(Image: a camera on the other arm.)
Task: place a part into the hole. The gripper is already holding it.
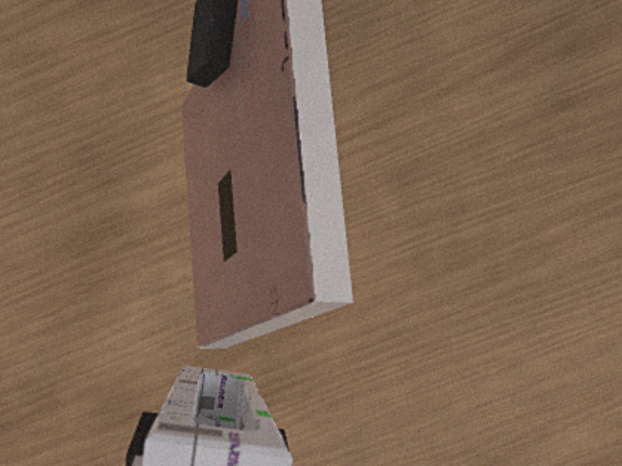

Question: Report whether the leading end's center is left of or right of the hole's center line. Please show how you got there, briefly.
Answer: Leading end at (258, 330), hole at (223, 393)
Gap along the axis ≈ 21.0 mm
Pushed straight in, it lands at (248, 396)
Its miss has a component of 25.4 px right
Scale that way ≈ 3.17 px/mm
Offset = 25.4 / 3.17 = 8.0 mm
Answer: Right
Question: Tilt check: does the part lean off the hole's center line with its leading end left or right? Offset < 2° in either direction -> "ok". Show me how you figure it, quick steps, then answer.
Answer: Leading end at (258, 330)
50 mm back along its center line: (245, 178)
If it were straight, that would be at (282, 165)
The difference has a component of 34.8 px left
At about 3.21 px/mm, that's 34.8 / 3.21 = 10.8 mm
Its tail end leans asin(10.8 / 50) = 12° that way, so its leading end points right
Answer: Right
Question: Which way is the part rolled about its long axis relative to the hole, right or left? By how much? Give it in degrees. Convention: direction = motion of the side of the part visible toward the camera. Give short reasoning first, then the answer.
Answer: Across its leading end, its midline runs from (242, 330) to (273, 331)
Matched to the hole, that would run from (240, 332) to (275, 329)
So it's rolled about 22° right
Answer: Right, 22°
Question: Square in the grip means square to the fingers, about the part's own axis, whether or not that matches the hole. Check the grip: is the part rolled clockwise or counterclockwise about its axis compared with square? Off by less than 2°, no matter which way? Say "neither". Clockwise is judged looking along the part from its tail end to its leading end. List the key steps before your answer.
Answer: Across its leading end, its midline runs from (242, 330) to (273, 331)
Square in the fingers, that would run from (242, 330) to (273, 331)
So it's rolled about 0°
Answer: neither
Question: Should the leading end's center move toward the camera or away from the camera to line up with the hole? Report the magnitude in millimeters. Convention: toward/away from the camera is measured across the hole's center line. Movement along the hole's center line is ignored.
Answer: Can't tell exactly from this view: somewhere between 7.0 mm toward and 4.0 mm away. I'd look again from closer, or from another side.
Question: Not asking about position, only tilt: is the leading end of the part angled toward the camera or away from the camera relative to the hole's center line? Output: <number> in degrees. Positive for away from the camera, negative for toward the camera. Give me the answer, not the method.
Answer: -12
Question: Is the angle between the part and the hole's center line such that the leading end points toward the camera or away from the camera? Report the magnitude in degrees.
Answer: Toward, 12°
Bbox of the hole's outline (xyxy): [194, 372, 258, 429]
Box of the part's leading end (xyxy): [198, 301, 352, 348]
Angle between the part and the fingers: 20°
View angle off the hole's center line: 79°
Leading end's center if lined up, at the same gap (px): (232, 327)
